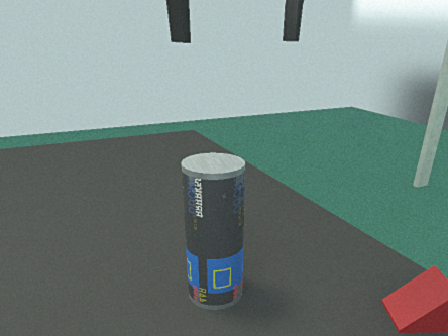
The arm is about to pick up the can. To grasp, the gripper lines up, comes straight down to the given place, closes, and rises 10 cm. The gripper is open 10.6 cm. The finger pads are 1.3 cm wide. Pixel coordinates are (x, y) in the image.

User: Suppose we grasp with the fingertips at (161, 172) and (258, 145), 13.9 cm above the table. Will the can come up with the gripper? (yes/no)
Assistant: no
